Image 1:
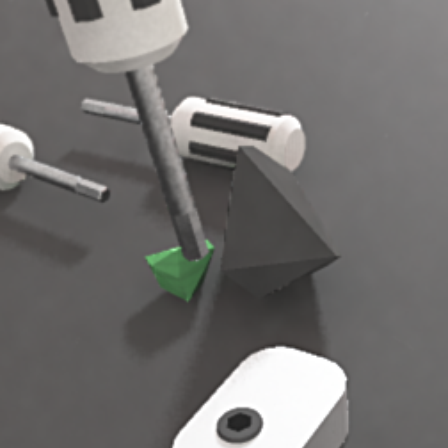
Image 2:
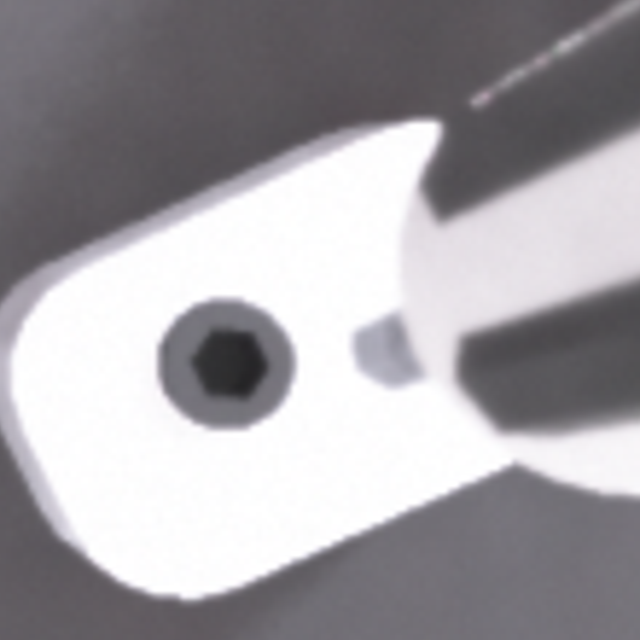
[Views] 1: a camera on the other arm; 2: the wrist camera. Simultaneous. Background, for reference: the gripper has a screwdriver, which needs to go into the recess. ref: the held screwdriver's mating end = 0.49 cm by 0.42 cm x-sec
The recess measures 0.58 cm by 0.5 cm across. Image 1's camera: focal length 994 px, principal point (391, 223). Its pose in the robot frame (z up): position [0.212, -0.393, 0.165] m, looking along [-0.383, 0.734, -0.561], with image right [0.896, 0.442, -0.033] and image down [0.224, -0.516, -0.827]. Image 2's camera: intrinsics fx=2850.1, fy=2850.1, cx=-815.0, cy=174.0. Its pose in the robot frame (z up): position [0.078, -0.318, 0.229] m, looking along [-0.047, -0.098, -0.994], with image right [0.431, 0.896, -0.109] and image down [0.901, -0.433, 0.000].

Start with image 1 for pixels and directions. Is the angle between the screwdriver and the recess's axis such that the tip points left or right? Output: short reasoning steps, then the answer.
Tip at (196, 255)
30 mm back along its center line: (151, 108)
If it were straight, that would be at (171, 112)
The difference has a component of 19.5 px left
At about 5.98 px/mm, that's 19.5 / 5.98 = 3.3 mm
Its tail end leans asin(3.3 / 30) = 6° that way, so its tip points right
So: right
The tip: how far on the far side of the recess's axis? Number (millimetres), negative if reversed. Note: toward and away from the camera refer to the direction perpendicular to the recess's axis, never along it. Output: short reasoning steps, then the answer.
Image 1: tip at (196, 255), recess at (239, 422)
Image 2: tip at (387, 351), recess at (230, 364)
Let g be the gap along the axis, d the offset away from image 1's camera, and s the offset to the right in image 1
s ≈ -2.7 mm
In image 1 it looks 31.7 mm out along the axis: 0.71 g + 0.7 d + 0.01 s = 31.7
In image 2 it looks -3.0 mm across the axis (down is positive): -0.99 d + 0.16 s = -3.0
Solving: g = 42.1 mm, d = 2.6 mm
So: 2.6
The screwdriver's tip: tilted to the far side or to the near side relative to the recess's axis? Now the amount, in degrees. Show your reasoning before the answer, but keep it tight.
If it were straight, the screwdriver would be seen about 55° from end-on
It's seen about 62° from end-on
Its tail end leans 62 - 55 = 7° to the far side, so its tip points to the near side
So: near side, 7°
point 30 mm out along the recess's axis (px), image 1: (220, 310)
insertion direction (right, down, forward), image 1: [0.03, 0.83, 0.56]
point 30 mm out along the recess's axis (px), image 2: (353, 396)
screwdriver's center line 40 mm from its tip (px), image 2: (611, 276)
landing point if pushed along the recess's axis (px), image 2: (209, 316)
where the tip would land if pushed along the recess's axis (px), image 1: (224, 416)
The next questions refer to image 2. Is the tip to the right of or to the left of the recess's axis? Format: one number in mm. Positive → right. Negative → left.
-1.5
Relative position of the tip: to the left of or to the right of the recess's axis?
left
